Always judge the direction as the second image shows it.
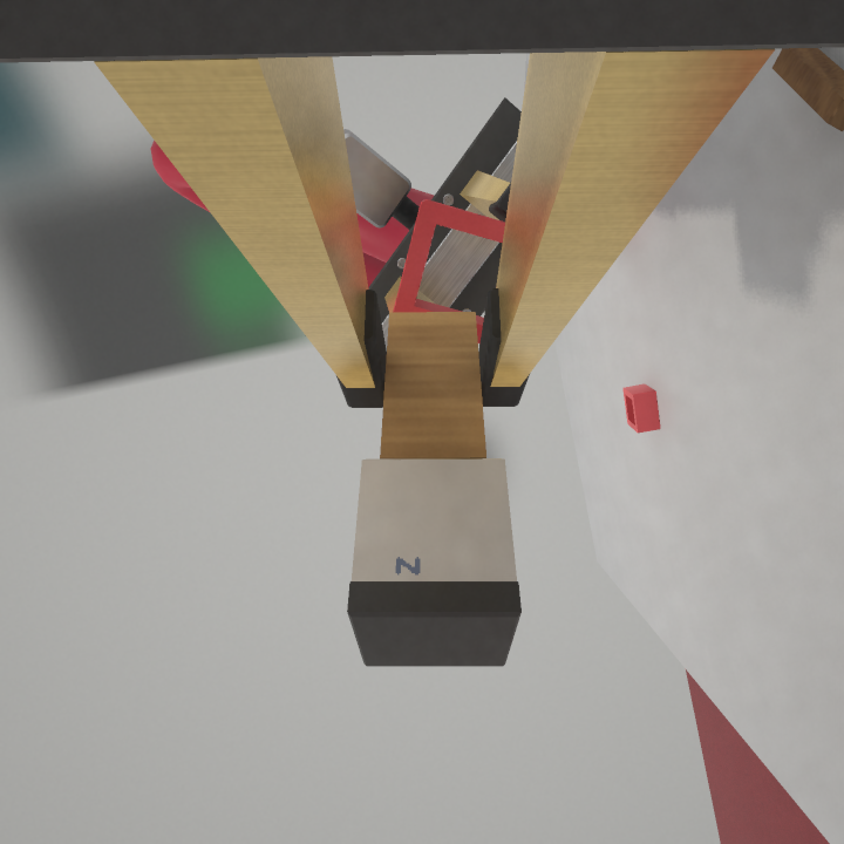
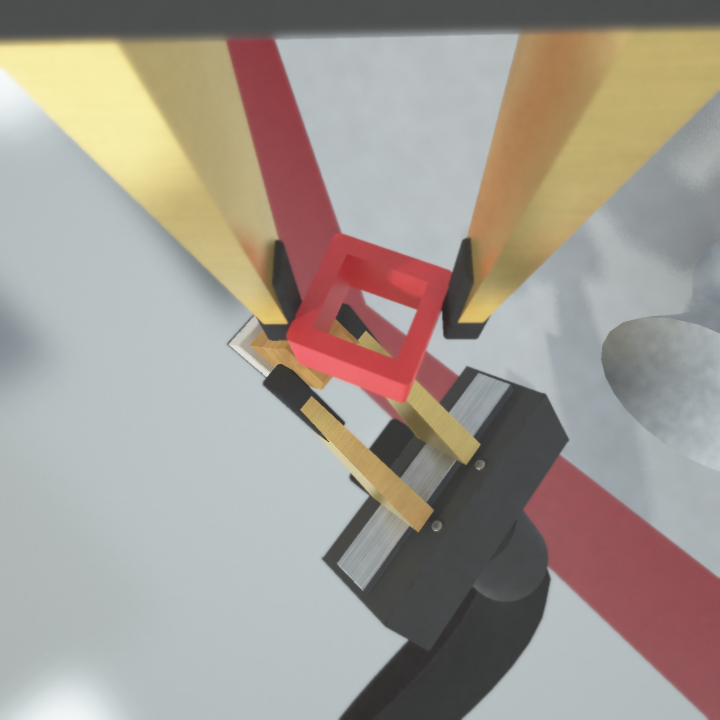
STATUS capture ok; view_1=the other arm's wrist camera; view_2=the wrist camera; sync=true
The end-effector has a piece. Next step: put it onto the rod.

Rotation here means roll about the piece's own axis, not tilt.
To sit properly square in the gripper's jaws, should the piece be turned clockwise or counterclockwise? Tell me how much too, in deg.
Counterclockwise, 22 deg
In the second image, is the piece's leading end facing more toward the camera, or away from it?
Away
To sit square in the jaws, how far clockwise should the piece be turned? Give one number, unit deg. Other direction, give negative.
-22
